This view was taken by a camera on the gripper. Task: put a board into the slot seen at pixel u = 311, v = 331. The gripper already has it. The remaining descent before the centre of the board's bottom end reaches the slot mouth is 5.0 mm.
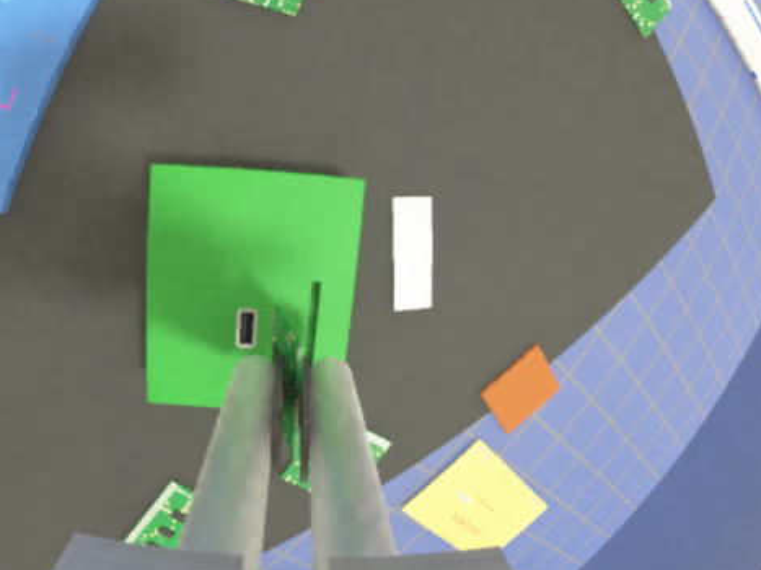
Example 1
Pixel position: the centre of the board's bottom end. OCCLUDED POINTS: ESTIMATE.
(272, 352)
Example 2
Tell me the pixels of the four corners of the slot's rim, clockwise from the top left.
(311, 281), (321, 281), (311, 379), (302, 378)
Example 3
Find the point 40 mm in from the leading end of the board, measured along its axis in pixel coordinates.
(297, 404)
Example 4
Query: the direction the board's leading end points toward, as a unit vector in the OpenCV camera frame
[-0.18, -0.22, 0.96]
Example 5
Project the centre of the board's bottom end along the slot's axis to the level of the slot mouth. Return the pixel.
(272, 347)
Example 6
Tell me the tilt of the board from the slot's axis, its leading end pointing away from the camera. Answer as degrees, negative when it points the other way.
-2.1
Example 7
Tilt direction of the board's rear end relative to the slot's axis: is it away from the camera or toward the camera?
away
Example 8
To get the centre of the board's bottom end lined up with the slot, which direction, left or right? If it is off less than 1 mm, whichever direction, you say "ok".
right
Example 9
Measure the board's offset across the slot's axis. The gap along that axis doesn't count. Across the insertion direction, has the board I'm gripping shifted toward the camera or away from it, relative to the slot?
It has shifted away from the camera.
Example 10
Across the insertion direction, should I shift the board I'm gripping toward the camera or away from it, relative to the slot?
I should shift it toward the camera.
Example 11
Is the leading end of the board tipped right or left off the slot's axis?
left
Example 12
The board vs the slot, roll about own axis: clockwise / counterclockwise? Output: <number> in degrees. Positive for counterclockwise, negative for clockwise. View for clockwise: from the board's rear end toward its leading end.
3.6
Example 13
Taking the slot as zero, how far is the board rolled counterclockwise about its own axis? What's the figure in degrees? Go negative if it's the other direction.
3.6
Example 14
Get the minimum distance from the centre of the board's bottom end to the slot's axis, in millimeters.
15 mm
